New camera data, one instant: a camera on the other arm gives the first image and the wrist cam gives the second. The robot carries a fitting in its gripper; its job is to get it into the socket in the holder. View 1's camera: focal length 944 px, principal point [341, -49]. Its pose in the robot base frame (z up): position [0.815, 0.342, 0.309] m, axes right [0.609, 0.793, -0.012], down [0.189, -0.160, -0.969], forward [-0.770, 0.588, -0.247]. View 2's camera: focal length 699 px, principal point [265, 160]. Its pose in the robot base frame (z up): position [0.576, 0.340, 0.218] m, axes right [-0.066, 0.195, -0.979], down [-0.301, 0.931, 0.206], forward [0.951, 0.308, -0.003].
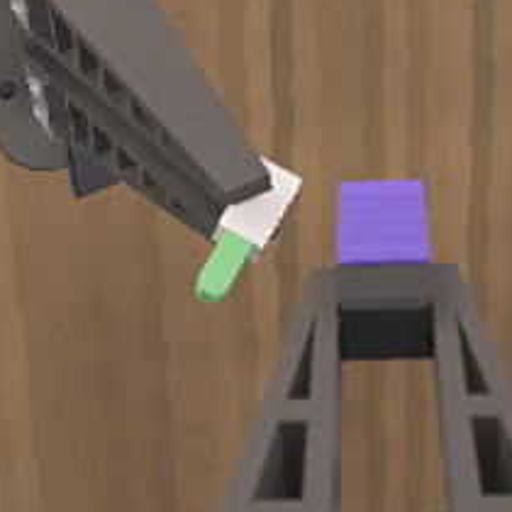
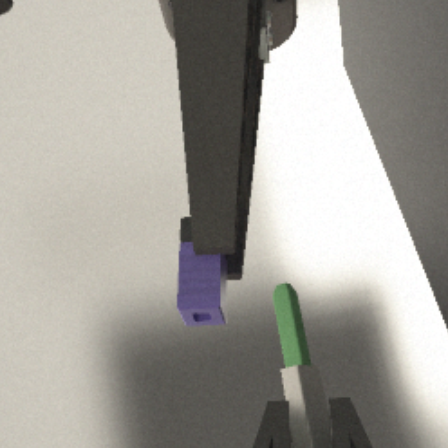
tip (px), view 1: [205, 297]
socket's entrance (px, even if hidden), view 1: [381, 208]
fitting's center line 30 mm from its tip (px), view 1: [260, 201]
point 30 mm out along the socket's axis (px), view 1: [377, 98]
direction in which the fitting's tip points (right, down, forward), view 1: [-0.21, 0.26, -0.94]
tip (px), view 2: [283, 284]
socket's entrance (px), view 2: [202, 317]
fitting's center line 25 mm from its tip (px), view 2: [310, 421]
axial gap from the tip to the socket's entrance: 5.2 mm
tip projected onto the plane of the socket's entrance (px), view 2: [282, 260]
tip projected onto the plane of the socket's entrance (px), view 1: [200, 321]
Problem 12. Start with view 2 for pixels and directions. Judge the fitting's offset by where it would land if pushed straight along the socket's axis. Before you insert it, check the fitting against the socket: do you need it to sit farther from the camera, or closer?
Farther
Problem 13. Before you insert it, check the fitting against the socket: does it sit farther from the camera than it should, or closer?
Closer
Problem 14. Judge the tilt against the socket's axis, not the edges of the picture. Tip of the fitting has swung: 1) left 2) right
1
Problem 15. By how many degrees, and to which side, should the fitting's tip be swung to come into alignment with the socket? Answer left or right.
9 degrees, right
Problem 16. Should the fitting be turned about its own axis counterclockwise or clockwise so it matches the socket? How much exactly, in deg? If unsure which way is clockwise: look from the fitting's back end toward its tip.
clockwise, 28 deg
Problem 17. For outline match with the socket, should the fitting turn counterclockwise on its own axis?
no
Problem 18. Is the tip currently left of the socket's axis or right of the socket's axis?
right
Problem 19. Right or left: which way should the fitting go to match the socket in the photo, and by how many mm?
Left, 17.2 mm
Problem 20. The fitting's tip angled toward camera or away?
toward
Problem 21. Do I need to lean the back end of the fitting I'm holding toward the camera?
Yes.
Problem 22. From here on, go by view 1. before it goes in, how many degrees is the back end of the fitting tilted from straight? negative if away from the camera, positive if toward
-6°
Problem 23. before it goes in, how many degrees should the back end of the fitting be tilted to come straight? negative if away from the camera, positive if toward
+6°
